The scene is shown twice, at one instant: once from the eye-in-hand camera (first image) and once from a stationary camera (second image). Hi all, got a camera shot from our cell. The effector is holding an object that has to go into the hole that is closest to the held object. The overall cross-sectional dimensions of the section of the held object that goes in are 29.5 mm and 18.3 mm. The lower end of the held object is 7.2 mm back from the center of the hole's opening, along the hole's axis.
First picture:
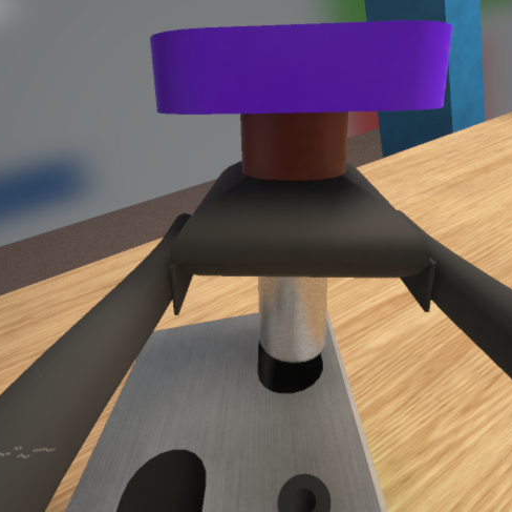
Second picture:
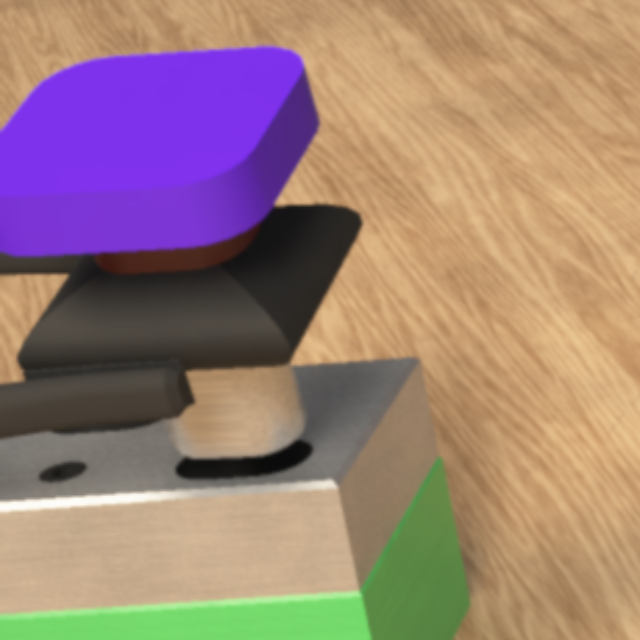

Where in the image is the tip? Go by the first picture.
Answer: (291, 328)

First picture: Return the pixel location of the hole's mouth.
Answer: (288, 353)

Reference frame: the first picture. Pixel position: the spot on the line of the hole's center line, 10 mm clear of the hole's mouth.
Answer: (282, 324)

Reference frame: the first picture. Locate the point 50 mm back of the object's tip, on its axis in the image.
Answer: (292, 161)

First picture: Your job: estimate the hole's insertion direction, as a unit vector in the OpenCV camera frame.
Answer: [0.21, 0.94, 0.27]

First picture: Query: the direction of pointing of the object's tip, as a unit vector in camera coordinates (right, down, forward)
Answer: [0.02, 0.96, 0.28]

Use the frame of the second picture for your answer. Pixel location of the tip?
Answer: (240, 433)

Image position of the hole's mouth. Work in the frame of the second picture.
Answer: (244, 459)

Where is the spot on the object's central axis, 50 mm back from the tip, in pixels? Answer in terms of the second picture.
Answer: (177, 235)

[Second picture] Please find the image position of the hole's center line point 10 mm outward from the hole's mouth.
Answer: (235, 417)

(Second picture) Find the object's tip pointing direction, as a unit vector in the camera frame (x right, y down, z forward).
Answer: [0.12, 0.85, 0.52]

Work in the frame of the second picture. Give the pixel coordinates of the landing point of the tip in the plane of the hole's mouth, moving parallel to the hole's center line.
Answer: (247, 463)

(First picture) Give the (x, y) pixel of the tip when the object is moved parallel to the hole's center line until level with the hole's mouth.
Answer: (295, 348)

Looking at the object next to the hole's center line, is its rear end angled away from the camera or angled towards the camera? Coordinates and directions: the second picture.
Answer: Towards

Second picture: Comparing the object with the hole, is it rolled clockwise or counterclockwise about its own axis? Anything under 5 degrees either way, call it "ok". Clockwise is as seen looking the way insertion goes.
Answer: ok

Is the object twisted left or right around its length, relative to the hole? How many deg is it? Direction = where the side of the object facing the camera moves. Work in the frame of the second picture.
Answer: Left, 3 degrees

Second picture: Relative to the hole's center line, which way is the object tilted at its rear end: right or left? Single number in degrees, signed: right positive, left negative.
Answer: -4

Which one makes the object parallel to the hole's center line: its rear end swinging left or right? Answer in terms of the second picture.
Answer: Right

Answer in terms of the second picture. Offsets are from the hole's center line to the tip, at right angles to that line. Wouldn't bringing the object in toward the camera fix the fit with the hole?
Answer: No

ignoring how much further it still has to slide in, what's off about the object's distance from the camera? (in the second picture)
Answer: it's too close

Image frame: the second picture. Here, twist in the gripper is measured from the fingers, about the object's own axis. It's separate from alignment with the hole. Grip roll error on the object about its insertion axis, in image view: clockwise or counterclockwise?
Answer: clockwise

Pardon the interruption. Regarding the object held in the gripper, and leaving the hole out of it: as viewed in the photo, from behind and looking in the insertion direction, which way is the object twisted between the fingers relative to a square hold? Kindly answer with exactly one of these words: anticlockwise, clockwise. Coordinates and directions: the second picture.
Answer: clockwise
